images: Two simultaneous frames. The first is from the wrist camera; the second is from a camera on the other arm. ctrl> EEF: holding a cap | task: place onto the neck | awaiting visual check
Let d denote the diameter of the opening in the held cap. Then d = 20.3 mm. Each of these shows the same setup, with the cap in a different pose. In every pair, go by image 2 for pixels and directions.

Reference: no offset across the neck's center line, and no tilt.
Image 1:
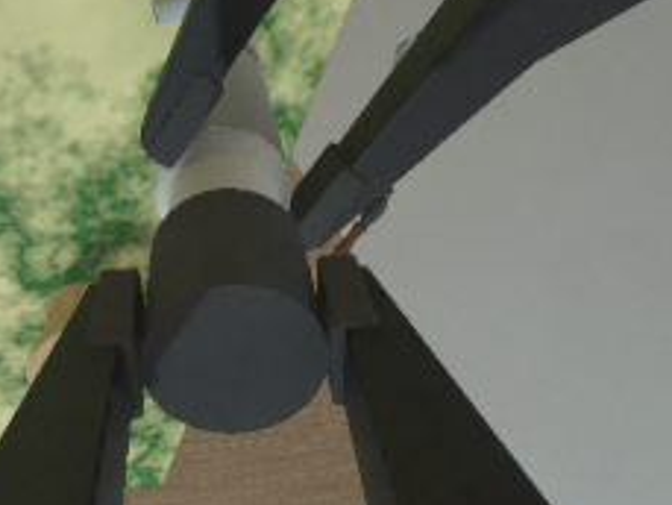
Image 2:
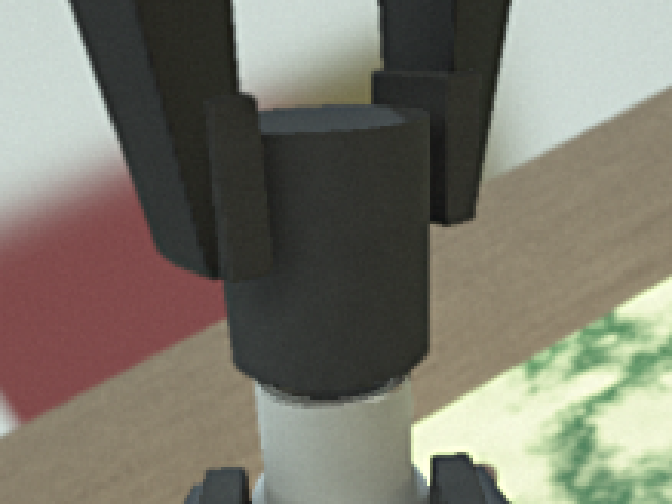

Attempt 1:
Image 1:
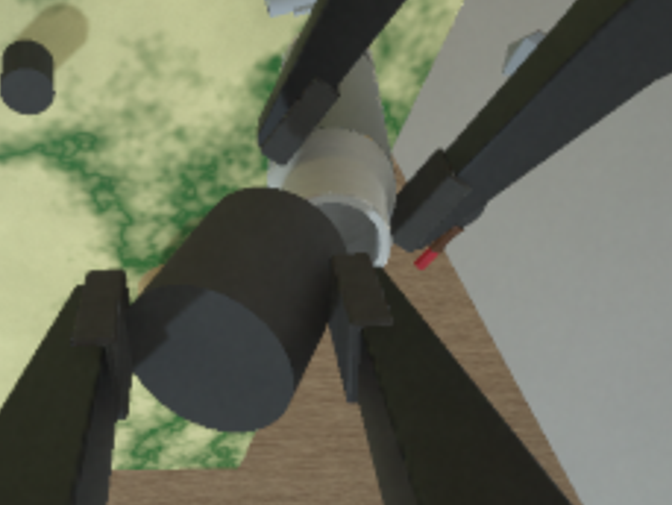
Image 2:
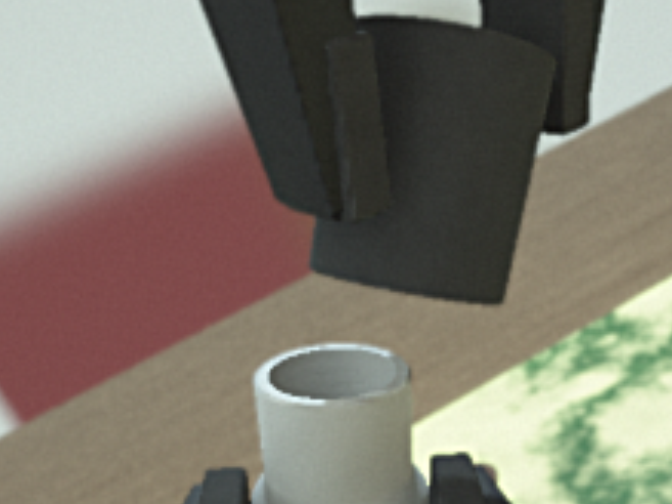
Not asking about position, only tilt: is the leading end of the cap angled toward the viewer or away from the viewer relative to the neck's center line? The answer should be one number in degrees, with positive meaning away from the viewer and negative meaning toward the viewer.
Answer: -12
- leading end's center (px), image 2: (406, 285)
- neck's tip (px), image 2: (332, 372)

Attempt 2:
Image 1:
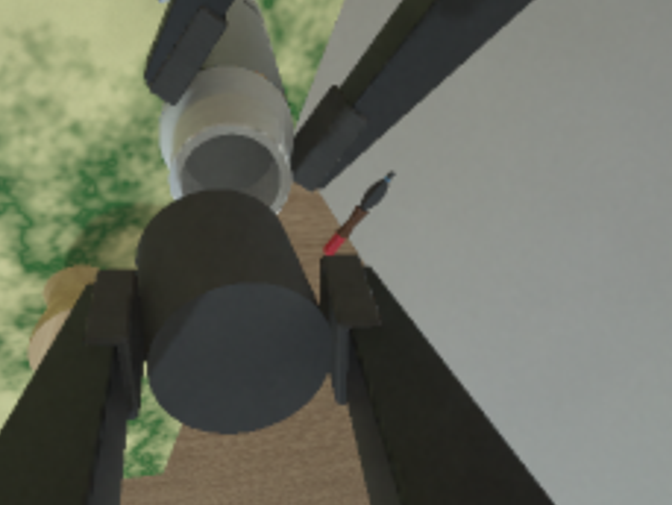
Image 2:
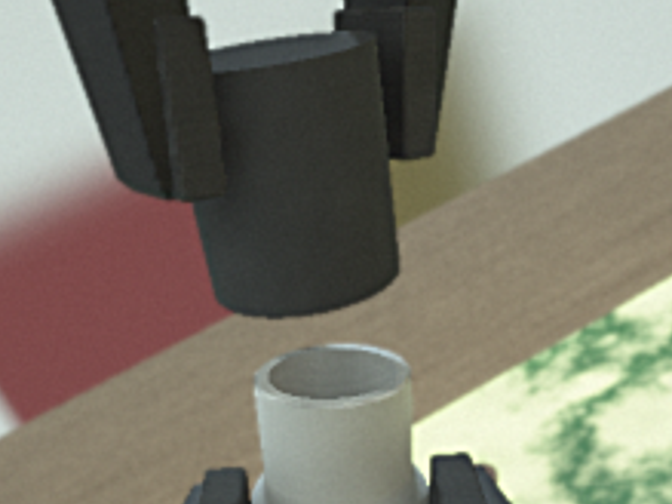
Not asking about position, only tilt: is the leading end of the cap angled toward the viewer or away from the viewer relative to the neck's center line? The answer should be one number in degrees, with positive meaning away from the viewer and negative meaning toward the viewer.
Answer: 4
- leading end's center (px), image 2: (308, 279)
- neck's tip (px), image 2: (332, 372)

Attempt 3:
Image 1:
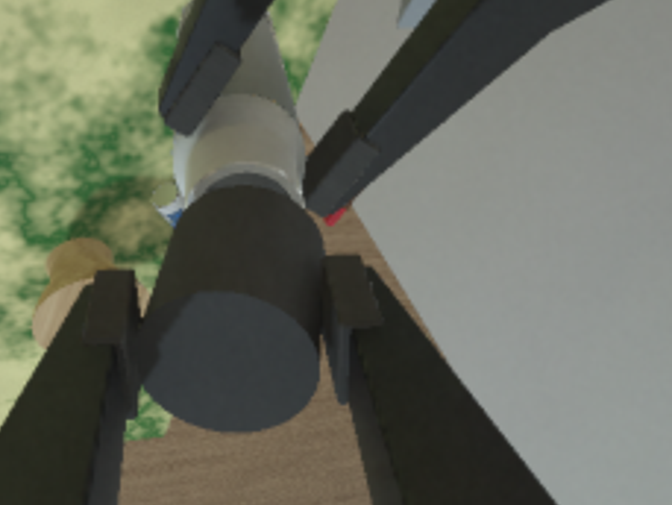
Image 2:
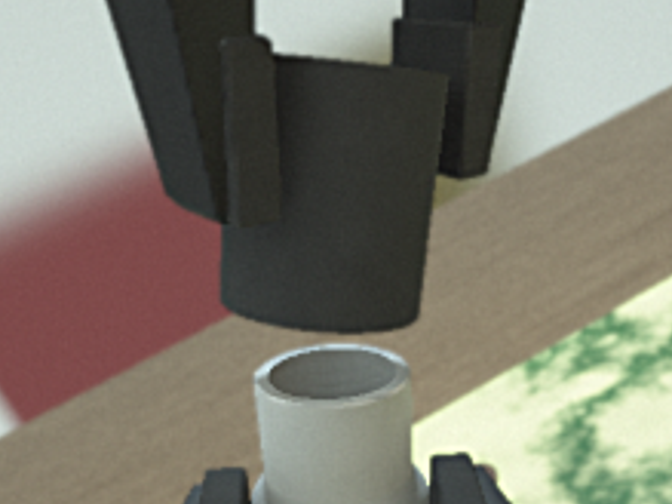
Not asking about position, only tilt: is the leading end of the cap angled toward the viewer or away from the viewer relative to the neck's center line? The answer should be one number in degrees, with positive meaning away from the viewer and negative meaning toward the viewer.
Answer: -5
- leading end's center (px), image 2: (320, 307)
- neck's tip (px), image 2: (332, 372)

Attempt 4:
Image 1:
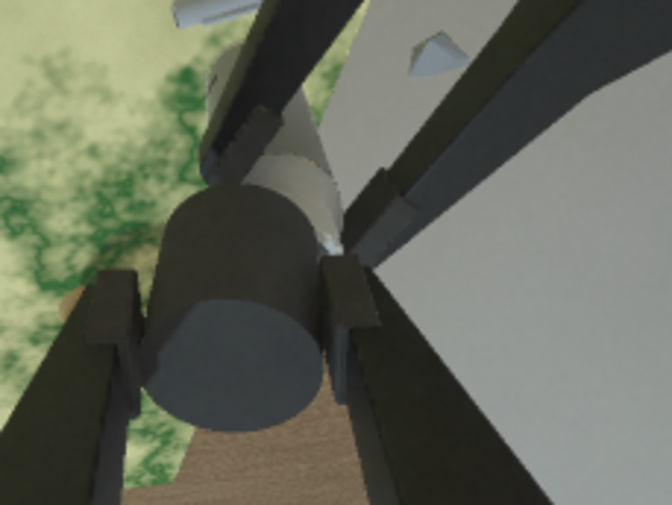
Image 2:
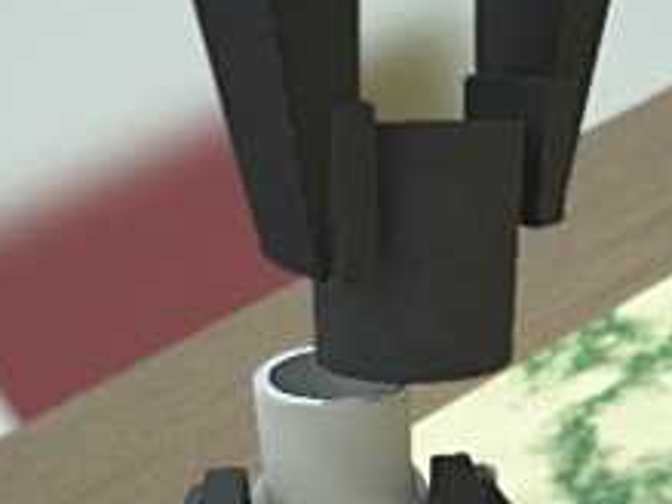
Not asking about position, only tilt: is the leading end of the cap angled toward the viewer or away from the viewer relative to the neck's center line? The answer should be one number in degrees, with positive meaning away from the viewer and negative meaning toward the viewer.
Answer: -8
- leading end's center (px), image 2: (413, 357)
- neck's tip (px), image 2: (332, 372)
